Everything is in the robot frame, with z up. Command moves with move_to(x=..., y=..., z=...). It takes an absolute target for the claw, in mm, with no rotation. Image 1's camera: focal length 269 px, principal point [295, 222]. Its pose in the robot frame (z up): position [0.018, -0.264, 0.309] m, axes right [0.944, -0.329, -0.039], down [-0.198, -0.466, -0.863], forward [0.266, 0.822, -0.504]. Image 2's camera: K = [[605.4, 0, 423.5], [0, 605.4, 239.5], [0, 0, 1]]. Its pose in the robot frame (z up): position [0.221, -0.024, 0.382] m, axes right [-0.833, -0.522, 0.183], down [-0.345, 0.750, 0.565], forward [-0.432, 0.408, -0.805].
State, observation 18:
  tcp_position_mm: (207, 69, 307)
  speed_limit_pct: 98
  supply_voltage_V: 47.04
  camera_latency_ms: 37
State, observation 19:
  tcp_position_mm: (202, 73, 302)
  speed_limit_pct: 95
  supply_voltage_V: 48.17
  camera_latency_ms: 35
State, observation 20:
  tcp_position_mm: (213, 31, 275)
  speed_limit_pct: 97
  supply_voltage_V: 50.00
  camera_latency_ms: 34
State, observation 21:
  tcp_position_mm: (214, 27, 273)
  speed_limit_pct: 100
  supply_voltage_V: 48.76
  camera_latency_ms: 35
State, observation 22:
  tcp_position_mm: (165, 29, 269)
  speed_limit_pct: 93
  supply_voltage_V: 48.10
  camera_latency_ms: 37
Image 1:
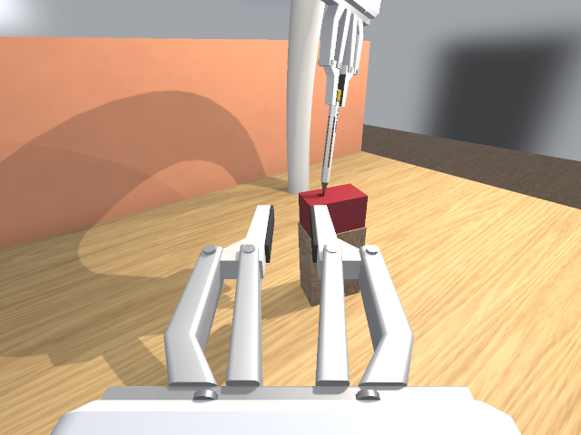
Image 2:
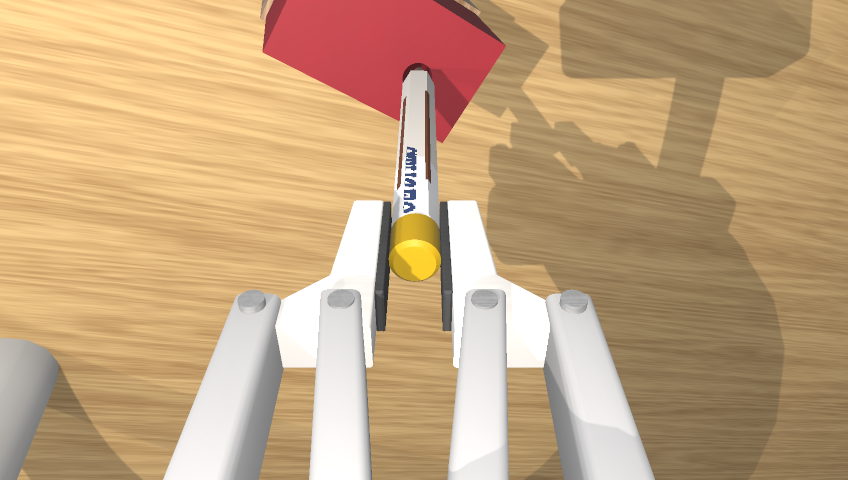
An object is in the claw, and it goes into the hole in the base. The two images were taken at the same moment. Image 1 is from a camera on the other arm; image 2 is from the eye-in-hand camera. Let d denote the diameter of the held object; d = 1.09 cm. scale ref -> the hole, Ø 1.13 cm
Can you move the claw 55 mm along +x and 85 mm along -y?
move_to(x=220, y=-56, z=269)
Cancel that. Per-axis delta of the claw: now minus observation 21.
(-49, 2, -4)
